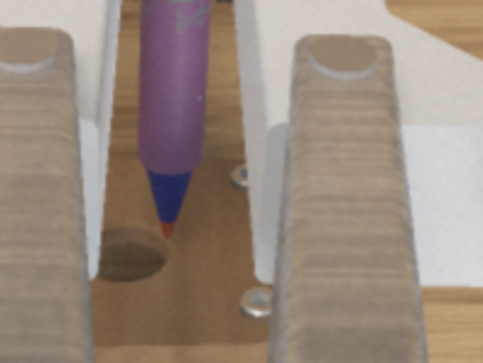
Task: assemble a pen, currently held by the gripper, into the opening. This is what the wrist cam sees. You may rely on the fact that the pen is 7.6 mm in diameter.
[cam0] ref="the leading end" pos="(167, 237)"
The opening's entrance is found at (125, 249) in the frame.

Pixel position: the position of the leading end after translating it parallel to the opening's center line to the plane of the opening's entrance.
(167, 248)
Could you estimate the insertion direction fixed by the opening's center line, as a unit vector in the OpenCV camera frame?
[-0.01, 0.92, 0.38]
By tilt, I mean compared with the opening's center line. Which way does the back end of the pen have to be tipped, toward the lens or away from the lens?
Away from the lens
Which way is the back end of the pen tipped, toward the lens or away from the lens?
Toward the lens
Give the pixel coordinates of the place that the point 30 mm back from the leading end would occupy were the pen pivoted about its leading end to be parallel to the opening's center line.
(165, 14)
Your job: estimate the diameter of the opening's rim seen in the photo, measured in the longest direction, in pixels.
86 px
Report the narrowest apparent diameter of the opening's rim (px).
55 px
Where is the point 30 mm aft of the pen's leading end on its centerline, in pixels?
(175, 25)
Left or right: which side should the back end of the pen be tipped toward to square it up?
Left
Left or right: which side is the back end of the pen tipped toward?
Right
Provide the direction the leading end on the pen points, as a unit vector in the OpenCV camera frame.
[-0.05, 0.89, 0.45]
